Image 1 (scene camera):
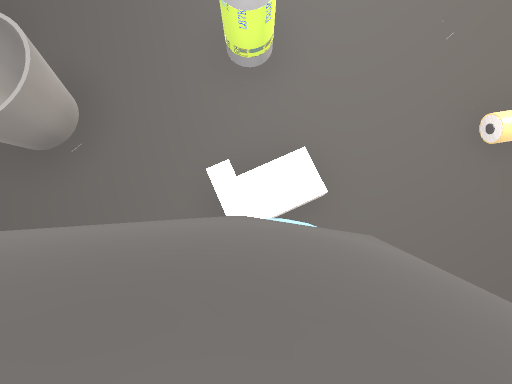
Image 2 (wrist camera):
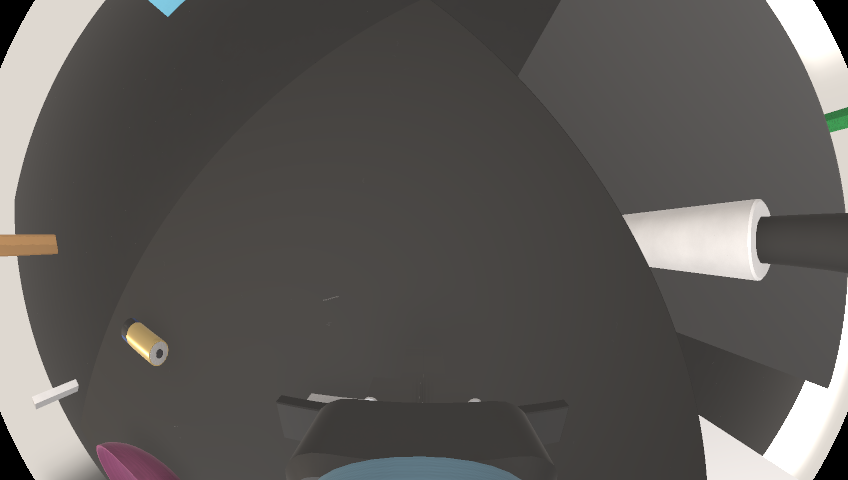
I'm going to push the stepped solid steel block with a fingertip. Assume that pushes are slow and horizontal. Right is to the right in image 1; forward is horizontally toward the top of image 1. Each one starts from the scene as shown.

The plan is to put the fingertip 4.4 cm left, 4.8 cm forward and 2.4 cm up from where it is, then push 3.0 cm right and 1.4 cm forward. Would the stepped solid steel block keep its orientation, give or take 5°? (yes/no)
yes

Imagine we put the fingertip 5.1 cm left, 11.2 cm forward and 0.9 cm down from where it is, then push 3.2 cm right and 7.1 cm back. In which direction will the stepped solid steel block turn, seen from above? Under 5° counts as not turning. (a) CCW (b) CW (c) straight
a

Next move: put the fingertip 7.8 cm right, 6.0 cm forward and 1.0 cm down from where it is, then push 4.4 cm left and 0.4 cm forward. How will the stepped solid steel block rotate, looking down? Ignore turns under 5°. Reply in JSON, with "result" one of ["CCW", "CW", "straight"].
{"result": "CCW"}

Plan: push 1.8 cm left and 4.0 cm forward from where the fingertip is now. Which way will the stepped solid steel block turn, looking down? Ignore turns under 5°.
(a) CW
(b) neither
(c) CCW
a

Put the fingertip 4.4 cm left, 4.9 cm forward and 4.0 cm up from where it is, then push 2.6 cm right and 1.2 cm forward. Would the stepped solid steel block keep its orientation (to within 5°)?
Yes

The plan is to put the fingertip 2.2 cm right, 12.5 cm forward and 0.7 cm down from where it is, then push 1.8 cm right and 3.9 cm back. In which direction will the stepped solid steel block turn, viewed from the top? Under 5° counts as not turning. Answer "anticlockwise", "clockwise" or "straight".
clockwise

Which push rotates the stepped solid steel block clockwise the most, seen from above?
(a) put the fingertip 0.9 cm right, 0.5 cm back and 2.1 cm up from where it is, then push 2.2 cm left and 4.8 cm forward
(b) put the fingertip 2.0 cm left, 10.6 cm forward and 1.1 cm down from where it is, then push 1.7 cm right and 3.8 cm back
(a)

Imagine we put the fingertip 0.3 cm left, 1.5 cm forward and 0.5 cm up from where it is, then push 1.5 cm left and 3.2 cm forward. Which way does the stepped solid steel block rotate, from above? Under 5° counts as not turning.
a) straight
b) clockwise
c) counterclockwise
b

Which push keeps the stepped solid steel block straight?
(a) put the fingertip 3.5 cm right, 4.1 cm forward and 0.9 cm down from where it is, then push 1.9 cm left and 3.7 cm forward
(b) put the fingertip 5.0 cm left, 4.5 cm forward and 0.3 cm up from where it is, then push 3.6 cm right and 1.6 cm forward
(b)
